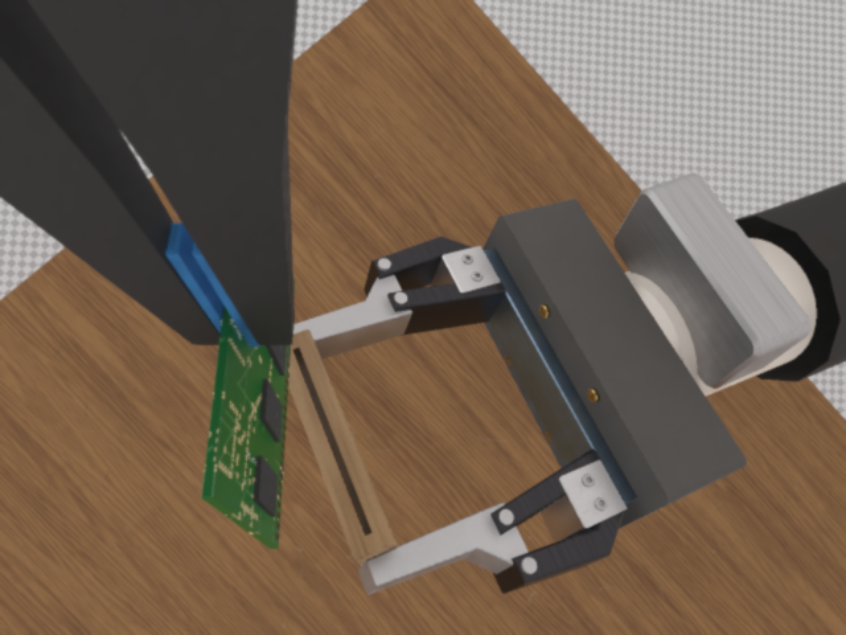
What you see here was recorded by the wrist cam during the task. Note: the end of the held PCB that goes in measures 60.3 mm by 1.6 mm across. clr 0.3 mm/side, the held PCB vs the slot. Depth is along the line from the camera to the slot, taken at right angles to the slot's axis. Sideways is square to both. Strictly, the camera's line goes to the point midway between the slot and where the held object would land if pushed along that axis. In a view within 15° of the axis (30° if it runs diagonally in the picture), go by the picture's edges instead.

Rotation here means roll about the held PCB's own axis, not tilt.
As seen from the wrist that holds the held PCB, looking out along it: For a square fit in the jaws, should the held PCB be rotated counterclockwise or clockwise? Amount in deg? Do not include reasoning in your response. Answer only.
Clockwise, 2 deg
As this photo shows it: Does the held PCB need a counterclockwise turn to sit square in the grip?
No
